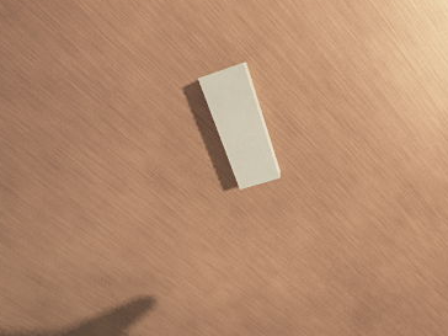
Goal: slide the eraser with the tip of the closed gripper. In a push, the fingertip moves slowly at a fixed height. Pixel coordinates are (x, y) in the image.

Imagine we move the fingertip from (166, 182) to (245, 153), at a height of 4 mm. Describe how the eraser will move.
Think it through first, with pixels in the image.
In the image, it goes mostly right.
The center of mass is at (242, 129).
The push's line passes below the center of mass.
Pushing right, below the center of mass, turns it counterclockwise.
Answer: It slides, and turns counterclockwise by about 20° (seen from above).
